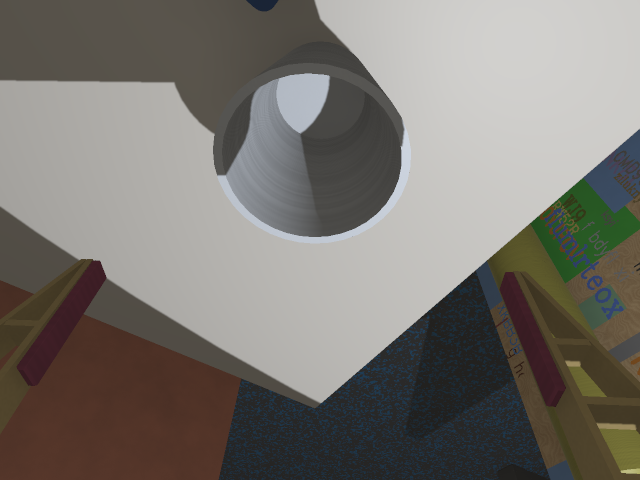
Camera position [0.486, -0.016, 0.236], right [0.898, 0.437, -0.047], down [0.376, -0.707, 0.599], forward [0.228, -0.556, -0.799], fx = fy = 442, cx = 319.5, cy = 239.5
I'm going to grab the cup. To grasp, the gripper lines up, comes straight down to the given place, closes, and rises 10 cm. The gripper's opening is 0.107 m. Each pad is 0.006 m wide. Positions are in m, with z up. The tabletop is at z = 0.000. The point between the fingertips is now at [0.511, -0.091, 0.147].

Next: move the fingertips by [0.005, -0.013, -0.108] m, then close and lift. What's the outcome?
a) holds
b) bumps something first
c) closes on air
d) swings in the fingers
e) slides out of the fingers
a
